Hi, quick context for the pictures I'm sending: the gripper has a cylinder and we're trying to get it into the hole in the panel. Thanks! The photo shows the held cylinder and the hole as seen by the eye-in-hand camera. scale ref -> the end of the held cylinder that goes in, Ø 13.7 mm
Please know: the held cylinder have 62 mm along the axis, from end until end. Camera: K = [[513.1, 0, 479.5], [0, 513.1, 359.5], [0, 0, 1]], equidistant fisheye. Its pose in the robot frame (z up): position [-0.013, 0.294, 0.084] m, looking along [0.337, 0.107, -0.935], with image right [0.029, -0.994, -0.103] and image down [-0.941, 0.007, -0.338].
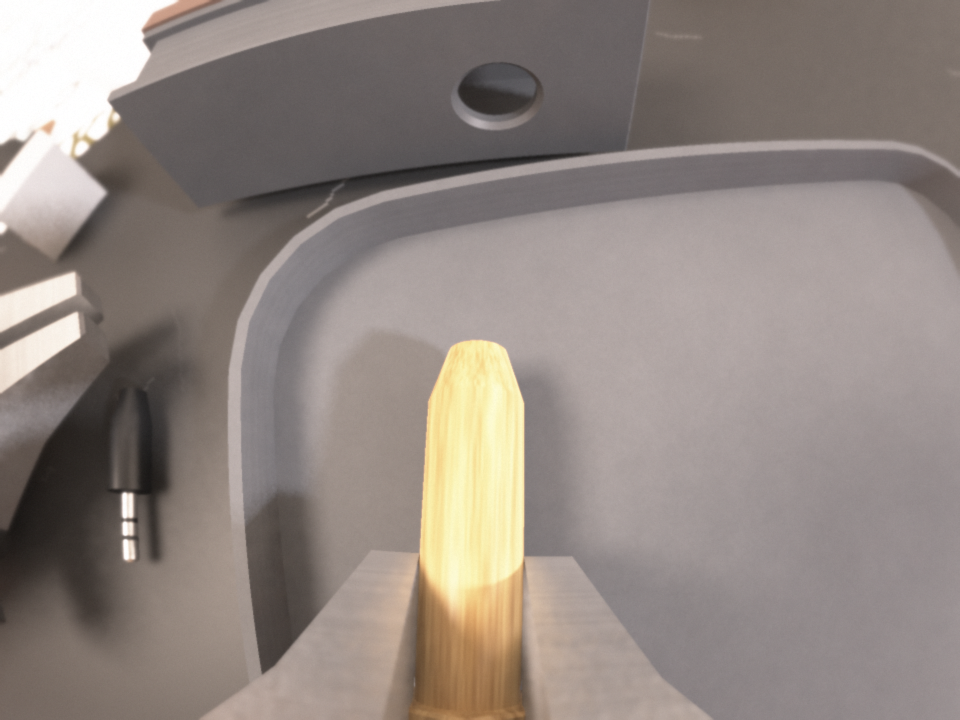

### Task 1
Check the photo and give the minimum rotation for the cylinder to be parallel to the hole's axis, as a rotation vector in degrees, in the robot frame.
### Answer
[0, -5, 4]
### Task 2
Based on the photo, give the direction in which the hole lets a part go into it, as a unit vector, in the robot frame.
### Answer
[1.00, 0.07, 0.00]
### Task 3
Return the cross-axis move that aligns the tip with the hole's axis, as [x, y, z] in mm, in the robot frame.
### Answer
[0.5, -6.4, 9.5]
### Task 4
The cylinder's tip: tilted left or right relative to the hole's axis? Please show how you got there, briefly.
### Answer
Tip at (477, 353)
50 mm back along its center line: (467, 703)
If it were straight, that would be at (493, 695)
The difference has a component of 24.7 px left
At about 7.5 px/mm, that's 24.7 / 7.5 = 3.3 mm
Its tail end leans asin(3.3 / 50) = 4° that way, so its tip points right
So: Right
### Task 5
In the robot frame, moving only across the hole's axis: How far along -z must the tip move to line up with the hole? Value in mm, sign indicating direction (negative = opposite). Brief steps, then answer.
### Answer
Move right ≈ 5.9 mm, along [0.07, -1.00, -0.05]
Move to the far side ≈ -9.8 mm, along [0.00, 0.05, -1.00]
z: 5.9 × -0.05 + -9.8 × -1.0 = 9.5 mm
So: -9.5
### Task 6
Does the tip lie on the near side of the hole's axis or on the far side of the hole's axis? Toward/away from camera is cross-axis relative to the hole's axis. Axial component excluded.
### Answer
Far side
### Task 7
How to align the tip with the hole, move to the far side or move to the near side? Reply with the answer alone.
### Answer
Near side
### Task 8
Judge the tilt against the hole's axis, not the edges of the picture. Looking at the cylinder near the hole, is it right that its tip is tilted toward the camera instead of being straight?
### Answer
No
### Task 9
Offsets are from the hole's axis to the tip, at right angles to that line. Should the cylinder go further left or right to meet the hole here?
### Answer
right
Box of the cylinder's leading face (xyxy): [449, 340, 506, 364]
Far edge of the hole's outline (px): (498, 125)
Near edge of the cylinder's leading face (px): (476, 340)
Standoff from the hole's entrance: 44.4 mm
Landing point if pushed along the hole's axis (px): (468, 137)
